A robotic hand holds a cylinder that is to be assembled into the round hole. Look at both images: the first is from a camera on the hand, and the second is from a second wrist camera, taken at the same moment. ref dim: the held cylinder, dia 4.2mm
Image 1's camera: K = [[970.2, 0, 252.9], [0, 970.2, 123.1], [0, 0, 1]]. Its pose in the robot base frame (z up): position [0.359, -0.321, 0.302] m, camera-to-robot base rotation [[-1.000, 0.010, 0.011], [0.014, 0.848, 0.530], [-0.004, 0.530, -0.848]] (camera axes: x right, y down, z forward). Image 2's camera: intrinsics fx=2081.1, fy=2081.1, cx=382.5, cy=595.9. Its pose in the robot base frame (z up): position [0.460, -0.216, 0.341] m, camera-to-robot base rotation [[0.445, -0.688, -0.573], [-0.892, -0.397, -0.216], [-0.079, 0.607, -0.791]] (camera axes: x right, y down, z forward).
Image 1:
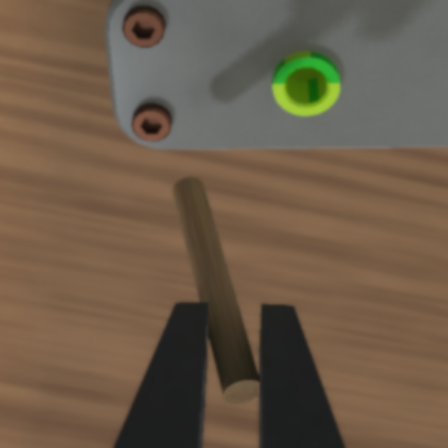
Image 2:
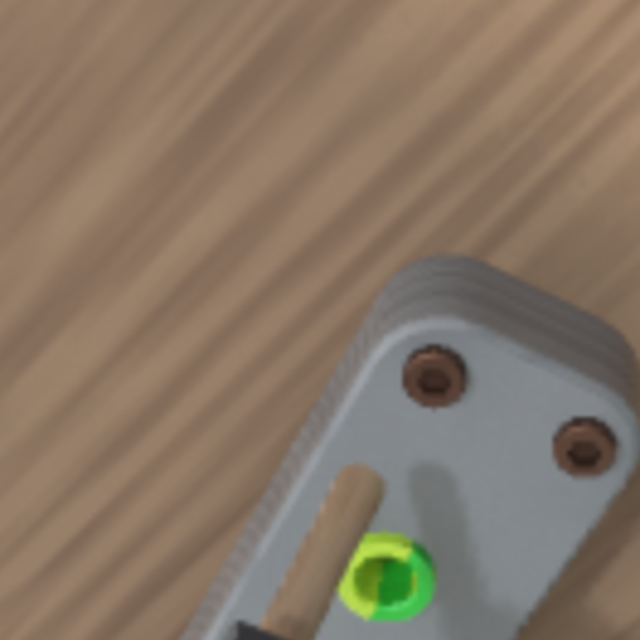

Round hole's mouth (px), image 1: (306, 87)
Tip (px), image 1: (188, 188)
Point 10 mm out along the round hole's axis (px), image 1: (309, 127)
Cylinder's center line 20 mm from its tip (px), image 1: (220, 310)
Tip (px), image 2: (362, 483)
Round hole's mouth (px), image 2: (385, 582)
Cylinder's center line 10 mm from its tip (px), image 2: (320, 565)
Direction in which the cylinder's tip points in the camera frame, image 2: [0.32, -0.68, 0.66]
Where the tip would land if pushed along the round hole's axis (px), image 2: (372, 415)
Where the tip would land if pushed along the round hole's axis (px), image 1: (192, 144)
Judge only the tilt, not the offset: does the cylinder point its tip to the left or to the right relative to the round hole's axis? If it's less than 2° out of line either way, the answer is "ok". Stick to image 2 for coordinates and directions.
Right
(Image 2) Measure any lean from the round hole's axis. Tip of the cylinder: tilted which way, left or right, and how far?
13° to the right
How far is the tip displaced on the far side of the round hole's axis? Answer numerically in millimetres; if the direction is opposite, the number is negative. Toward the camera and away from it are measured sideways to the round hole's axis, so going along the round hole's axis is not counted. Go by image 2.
-17.7
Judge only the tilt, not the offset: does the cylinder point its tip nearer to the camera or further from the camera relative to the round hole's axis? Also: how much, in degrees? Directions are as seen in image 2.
10° nearer
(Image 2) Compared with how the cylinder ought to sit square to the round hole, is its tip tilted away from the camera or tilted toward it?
Toward it
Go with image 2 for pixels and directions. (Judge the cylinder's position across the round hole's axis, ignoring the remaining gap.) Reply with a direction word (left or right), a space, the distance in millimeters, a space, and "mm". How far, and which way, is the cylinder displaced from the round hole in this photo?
left 3.2 mm
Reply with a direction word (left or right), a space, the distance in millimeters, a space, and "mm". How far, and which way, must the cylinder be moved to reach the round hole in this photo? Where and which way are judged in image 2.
right 3.2 mm
